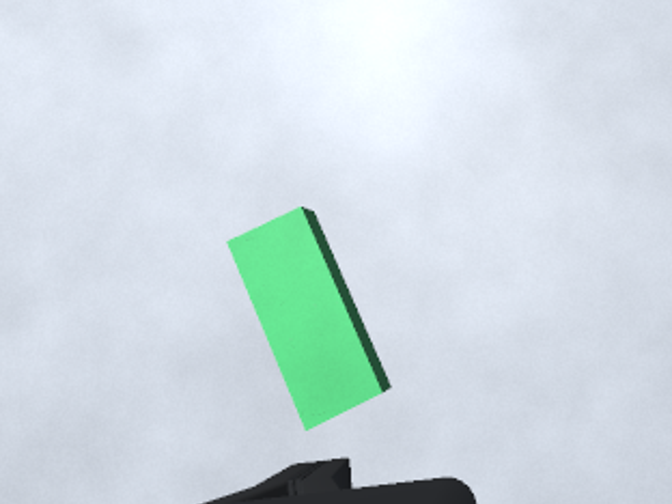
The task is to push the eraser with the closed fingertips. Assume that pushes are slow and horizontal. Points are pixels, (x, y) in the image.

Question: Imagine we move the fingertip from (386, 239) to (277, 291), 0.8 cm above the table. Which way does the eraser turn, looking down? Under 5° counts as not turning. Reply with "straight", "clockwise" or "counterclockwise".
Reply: counterclockwise
